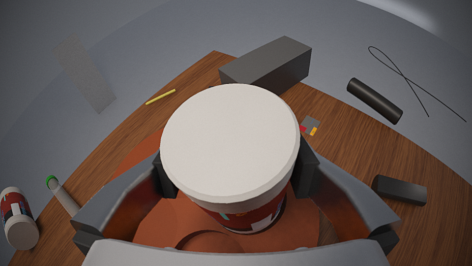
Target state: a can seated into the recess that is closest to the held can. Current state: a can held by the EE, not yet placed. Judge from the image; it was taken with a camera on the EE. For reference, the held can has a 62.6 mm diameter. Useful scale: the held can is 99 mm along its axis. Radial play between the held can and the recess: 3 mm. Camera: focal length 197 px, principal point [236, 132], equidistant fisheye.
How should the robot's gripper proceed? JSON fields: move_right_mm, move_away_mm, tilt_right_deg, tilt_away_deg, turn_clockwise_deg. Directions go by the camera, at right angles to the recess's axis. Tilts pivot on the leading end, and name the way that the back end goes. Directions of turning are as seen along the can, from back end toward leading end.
{"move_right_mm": 2.3, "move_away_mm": 1.4, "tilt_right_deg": 0, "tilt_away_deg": 0, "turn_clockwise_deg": 0}

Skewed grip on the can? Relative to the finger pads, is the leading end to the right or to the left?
right

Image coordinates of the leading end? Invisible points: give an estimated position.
[245, 197]

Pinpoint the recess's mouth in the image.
[247, 197]

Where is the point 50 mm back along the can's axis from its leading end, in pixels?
[239, 175]

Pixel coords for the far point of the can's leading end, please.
[237, 168]

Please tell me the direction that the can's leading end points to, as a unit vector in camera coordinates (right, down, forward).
[0.13, 0.58, 0.80]

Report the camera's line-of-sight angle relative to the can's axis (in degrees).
17.5°

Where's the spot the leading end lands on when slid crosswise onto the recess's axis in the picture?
[247, 195]

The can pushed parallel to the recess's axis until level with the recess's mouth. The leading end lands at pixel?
[245, 199]

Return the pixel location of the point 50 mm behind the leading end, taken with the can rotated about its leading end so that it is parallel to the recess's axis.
[238, 175]
